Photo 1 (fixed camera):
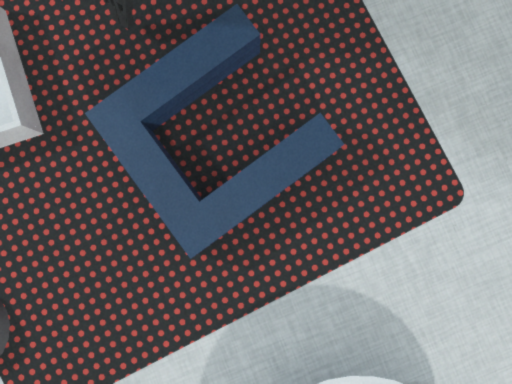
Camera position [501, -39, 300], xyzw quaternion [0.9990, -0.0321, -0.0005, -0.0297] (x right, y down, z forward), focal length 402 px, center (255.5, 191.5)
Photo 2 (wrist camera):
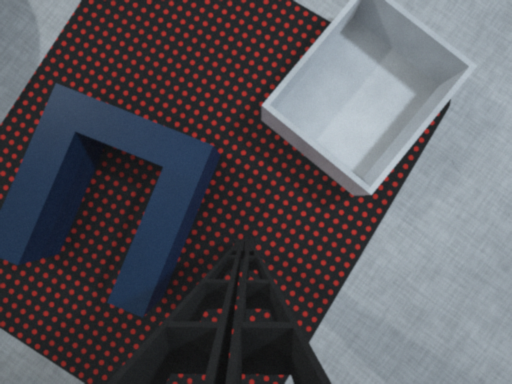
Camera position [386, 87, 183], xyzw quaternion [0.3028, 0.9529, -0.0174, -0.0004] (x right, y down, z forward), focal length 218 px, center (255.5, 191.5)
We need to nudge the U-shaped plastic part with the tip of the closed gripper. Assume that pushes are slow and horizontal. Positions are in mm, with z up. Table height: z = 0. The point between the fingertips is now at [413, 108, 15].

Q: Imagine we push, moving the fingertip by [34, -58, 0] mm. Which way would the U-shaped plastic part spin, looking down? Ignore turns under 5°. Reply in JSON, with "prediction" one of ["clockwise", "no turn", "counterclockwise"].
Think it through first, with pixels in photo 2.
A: The push goes from [244, 243] to [165, 206].
In photo 2, it goes mostly left.
The center of mass is at [118, 185].
The push's line passes through the center of mass.
Pushing left, through the center of mass, slides it with almost no turn.
Answer: {"prediction": "no turn"}
